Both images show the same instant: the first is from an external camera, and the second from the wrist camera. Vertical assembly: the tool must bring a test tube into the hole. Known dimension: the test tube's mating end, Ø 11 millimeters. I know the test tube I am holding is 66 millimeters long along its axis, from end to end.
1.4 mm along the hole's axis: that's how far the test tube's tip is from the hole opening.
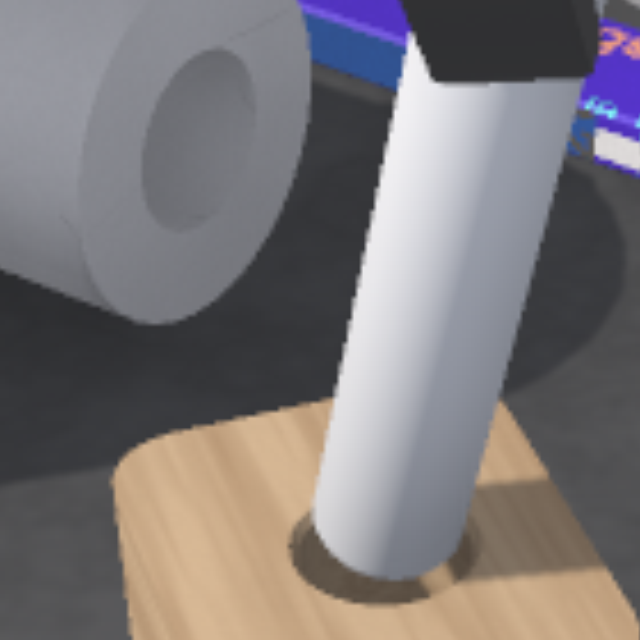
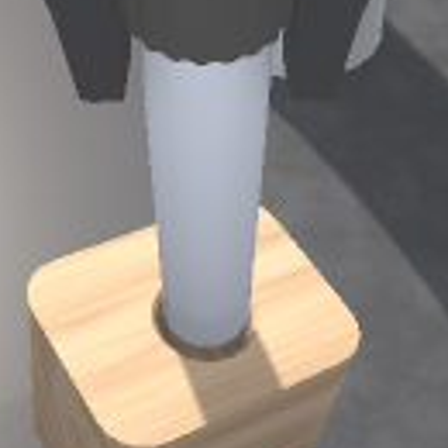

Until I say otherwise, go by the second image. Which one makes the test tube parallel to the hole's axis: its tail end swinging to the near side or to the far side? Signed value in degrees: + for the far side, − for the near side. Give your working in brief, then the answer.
If it were straight, the test tube would be seen about 38° from end-on
It's seen about 25° from end-on
Its tail end leans 38 - 25 = 13° to the near side, so its tip points to the far side
Answer: 13

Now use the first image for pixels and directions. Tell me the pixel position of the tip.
(385, 527)

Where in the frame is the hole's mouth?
(385, 543)

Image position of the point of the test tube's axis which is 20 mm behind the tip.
(431, 332)

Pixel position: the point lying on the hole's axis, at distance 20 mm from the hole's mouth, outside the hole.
(375, 315)

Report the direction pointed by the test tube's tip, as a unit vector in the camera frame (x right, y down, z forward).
[-0.22, 0.61, 0.76]

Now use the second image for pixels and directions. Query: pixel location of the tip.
(206, 310)

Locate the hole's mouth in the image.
(204, 317)

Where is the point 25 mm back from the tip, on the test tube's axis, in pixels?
(206, 211)

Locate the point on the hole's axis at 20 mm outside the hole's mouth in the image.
(226, 212)

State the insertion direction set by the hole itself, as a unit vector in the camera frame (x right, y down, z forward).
[-0.13, 0.64, 0.76]

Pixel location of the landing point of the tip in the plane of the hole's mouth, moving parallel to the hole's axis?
(205, 317)

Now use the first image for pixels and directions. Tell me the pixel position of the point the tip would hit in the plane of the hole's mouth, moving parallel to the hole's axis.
(386, 542)

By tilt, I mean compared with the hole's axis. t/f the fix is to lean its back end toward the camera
false

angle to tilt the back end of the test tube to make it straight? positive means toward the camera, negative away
-10°
